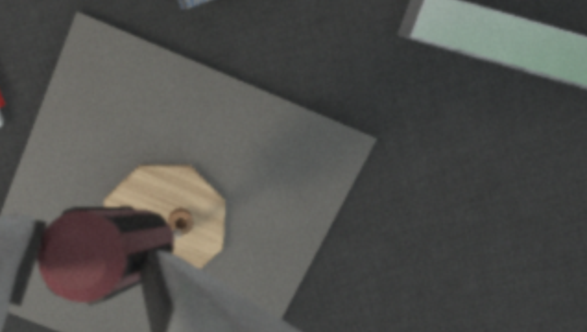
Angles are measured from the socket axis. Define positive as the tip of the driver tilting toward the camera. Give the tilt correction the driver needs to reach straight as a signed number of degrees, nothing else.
18

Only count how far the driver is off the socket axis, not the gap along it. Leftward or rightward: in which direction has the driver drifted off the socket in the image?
Leftward

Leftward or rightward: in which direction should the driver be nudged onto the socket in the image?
Rightward

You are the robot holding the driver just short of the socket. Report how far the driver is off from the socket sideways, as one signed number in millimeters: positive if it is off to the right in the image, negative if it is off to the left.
-2 mm

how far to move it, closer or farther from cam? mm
closer, 4 mm

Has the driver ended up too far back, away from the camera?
Yes

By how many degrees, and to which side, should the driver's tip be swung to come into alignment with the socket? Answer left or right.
10 degrees, left
